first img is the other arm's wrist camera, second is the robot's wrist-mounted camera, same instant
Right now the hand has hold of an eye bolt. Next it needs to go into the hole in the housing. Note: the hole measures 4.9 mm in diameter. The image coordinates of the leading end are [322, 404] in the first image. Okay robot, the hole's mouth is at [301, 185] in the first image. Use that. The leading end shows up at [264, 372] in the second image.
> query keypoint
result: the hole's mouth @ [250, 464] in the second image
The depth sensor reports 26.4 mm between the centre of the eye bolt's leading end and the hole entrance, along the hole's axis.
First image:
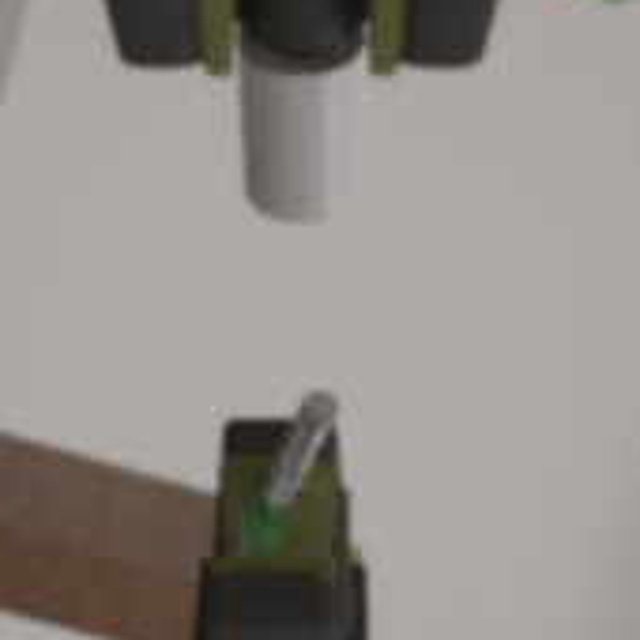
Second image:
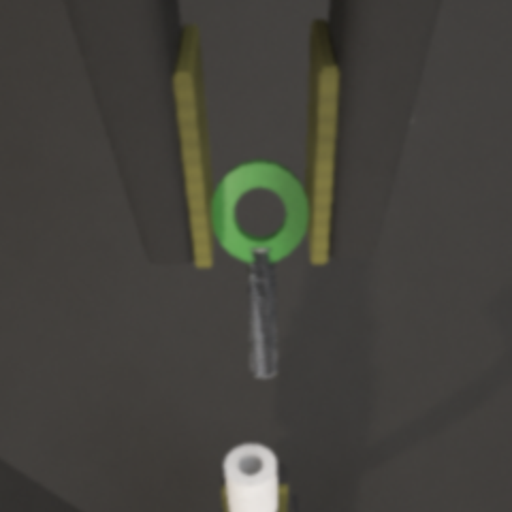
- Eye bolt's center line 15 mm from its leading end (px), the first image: [282, 482]
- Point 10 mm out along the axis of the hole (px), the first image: [301, 268]
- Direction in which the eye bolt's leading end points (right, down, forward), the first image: [0.29, -0.61, -0.74]
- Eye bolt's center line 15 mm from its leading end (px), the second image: [261, 275]
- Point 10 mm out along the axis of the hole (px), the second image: [248, 430]
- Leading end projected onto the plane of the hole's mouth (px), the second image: [267, 474]
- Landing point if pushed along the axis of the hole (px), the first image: [326, 209]
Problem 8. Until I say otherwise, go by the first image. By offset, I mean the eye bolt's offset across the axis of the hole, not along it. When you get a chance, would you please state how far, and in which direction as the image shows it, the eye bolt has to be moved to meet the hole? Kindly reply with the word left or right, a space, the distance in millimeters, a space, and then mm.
left 2 mm
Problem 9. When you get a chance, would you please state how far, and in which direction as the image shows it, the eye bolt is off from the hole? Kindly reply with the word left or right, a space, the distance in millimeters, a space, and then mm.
right 2 mm
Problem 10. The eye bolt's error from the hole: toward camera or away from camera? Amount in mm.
Toward camera, 3 mm.
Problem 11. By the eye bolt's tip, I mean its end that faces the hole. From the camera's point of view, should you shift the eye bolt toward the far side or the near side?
The far side
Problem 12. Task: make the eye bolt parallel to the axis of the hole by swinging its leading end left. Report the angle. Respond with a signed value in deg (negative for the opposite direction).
17
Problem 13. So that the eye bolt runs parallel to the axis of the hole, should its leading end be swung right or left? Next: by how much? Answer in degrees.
17° left
